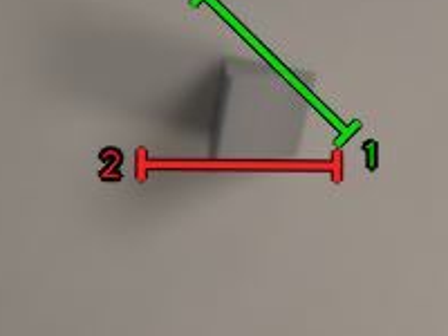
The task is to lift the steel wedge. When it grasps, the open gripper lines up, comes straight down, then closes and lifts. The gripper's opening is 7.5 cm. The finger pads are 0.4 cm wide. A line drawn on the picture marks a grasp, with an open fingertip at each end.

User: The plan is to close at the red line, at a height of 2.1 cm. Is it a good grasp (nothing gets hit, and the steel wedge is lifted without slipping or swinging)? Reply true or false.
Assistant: false
